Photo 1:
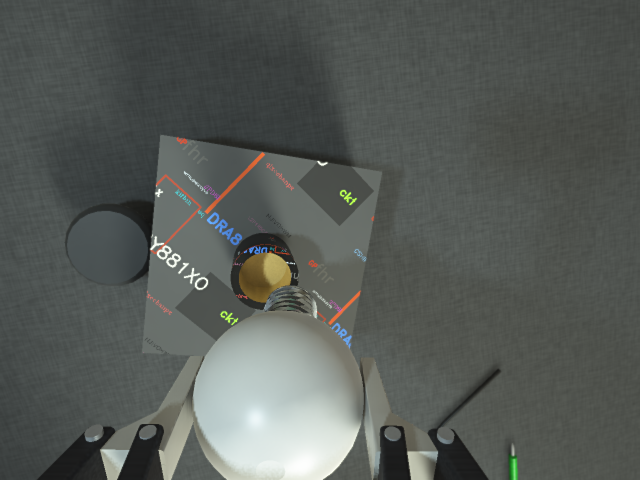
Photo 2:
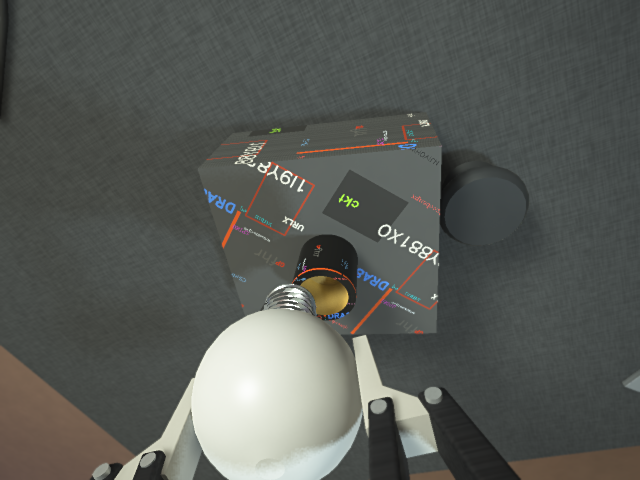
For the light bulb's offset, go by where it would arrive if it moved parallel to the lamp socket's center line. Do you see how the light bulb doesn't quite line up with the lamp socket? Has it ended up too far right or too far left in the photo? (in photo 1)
It's ended up too far right.
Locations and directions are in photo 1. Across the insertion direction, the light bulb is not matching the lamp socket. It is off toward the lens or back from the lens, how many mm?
Back from the lens, 12.6 mm.
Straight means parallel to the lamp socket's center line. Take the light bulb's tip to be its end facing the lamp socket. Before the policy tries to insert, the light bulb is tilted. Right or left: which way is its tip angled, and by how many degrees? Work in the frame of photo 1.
Right, 11.1 degrees
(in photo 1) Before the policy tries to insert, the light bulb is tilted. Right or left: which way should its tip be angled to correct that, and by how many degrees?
Left, 11.1 degrees
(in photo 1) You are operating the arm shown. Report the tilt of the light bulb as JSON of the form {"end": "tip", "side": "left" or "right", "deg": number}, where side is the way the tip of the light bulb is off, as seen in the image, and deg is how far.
{"end": "tip", "side": "right", "deg": 11.1}
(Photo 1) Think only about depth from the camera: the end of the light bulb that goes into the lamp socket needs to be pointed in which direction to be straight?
Away from the camera
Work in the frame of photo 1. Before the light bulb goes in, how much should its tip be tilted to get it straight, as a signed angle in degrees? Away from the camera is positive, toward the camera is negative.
+7.7°
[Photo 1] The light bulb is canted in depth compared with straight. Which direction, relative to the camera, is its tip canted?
Toward the camera
